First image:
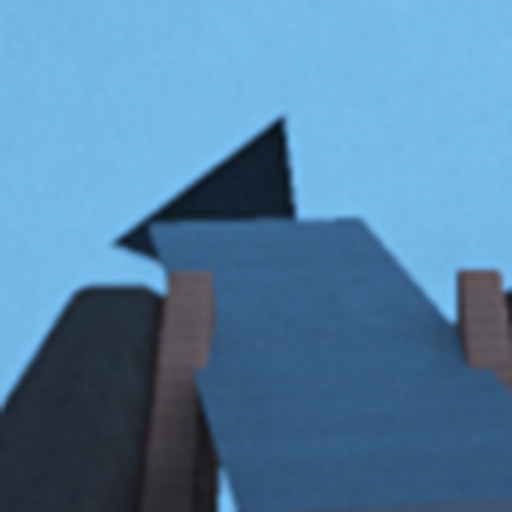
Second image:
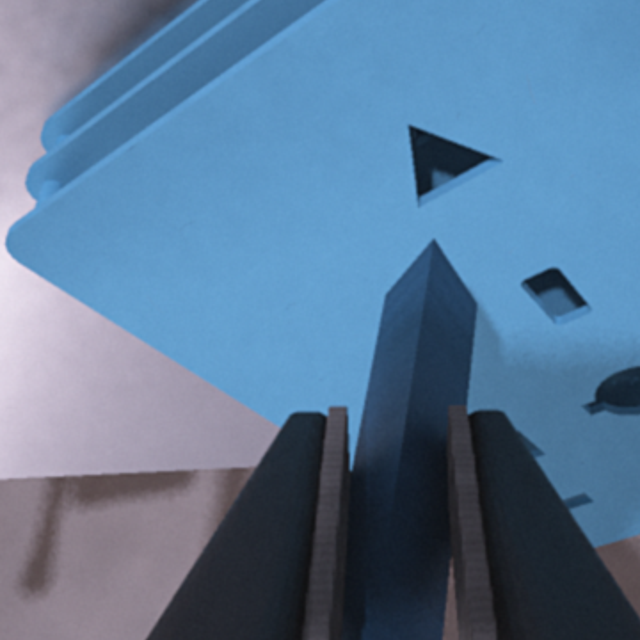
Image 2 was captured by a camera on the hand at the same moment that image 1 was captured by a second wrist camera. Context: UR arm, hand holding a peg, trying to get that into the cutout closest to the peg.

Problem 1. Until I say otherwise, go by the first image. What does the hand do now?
Swing the peg's rear end 8° left and 3° toward the top of the picture, pivoting on its tip. Turn it 36° counterclockwise, as seen from its rear end. Shift the peg 2.5 mm left. Then guide it straight in.
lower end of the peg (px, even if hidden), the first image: [255, 278]
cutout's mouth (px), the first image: [234, 231]
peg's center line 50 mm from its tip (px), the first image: [366, 498]
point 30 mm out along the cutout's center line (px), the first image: [215, 289]
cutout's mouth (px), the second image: [443, 165]
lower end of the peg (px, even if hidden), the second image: [432, 275]
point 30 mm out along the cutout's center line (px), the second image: [450, 301]
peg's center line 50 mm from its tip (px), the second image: [388, 571]
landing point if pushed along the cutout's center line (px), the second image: [429, 165]
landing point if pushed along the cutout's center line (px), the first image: [265, 231]
